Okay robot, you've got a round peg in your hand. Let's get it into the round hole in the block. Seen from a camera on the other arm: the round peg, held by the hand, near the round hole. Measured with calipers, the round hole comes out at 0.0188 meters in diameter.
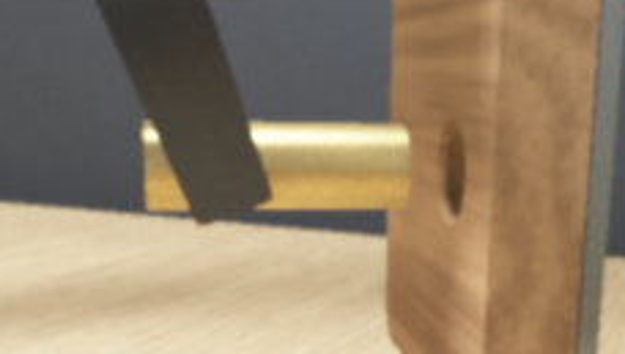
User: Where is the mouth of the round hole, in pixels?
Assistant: [450, 171]
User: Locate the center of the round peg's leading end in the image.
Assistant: [400, 166]
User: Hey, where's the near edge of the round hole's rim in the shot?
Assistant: [463, 172]
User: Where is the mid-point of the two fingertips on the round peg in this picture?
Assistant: [233, 206]
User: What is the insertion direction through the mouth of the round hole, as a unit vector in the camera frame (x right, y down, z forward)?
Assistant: [0.97, -0.02, 0.26]
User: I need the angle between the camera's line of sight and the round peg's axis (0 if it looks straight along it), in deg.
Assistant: 77
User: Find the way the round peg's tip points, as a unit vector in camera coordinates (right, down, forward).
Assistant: [0.97, -0.03, 0.25]
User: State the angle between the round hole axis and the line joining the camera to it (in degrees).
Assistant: 74
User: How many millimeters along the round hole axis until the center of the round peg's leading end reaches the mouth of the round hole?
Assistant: 10.6 mm
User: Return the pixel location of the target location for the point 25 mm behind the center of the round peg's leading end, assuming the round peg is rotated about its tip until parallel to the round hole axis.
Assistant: [277, 164]
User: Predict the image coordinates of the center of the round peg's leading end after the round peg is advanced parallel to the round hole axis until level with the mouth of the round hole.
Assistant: [450, 167]
